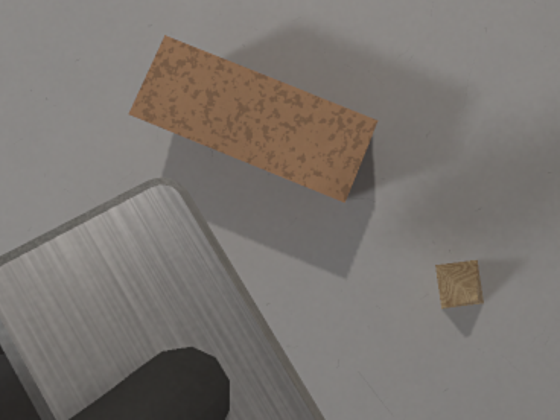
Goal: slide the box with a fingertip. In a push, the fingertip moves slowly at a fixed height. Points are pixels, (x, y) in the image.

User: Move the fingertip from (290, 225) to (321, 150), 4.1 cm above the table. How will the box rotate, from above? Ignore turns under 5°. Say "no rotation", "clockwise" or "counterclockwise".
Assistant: counterclockwise

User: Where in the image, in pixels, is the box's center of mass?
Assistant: (264, 125)

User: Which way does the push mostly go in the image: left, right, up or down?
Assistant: up
